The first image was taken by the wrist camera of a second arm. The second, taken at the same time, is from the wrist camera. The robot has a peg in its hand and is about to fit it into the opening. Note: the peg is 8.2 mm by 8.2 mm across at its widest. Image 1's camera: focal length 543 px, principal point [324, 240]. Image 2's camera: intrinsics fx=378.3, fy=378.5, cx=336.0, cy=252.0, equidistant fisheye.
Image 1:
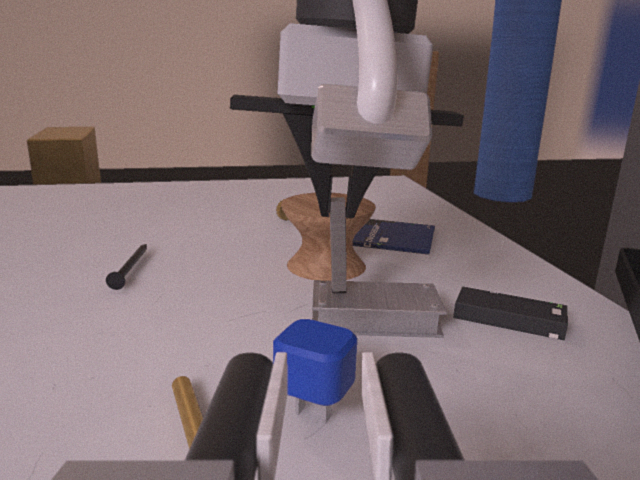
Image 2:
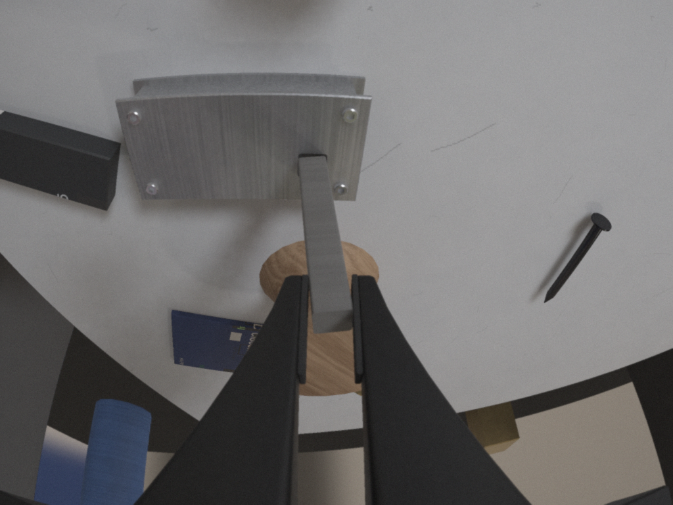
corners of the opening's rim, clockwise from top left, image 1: [331, 286], [346, 287], [346, 293], [331, 293]
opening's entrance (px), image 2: [312, 165]
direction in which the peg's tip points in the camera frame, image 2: [-0.12, -0.74, 0.67]
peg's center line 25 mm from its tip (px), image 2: [319, 225]
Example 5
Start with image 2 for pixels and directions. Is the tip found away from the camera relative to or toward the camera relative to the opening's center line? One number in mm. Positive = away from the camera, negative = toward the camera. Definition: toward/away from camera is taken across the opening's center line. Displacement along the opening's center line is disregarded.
0
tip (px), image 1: [339, 288]
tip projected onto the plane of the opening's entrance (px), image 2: [312, 165]
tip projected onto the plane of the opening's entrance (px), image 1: [339, 290]
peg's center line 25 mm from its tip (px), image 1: [338, 247]
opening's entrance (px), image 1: [339, 290]
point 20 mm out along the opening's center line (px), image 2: [313, 209]
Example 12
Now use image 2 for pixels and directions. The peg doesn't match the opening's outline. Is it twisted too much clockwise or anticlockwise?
anticlockwise
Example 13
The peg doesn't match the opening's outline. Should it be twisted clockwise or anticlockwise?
clockwise
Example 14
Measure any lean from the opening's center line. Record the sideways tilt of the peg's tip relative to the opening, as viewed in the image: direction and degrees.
Left, 3.3°
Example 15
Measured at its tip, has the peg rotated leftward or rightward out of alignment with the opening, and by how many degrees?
Leftward, 3.3°
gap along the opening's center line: 1 mm
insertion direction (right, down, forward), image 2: [-0.06, -0.74, 0.67]
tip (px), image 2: [312, 168]
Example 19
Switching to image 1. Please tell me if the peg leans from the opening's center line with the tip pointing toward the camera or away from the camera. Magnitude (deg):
0.7° away
